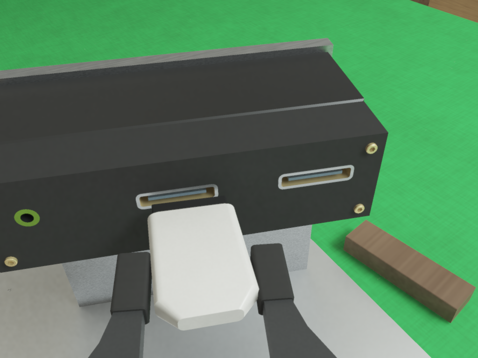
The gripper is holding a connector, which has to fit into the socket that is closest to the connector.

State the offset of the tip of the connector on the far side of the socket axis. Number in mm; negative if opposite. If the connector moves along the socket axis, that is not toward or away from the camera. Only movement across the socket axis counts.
0
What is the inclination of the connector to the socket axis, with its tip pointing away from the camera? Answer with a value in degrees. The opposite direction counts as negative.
3
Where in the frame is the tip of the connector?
(189, 204)
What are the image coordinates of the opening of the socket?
(177, 196)
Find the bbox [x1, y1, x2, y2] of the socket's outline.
[138, 186, 215, 207]
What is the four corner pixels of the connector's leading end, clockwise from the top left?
(151, 204), (225, 194), (225, 204), (152, 213)
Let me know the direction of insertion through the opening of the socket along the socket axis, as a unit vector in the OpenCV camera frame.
[-0.19, -0.63, 0.75]
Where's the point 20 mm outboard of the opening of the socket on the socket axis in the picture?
(183, 238)
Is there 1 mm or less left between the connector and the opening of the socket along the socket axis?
No
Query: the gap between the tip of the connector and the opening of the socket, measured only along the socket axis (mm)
4 mm
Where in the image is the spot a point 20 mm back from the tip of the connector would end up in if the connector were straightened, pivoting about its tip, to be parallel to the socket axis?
(196, 247)
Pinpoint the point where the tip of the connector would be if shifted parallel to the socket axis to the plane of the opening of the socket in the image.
(187, 195)
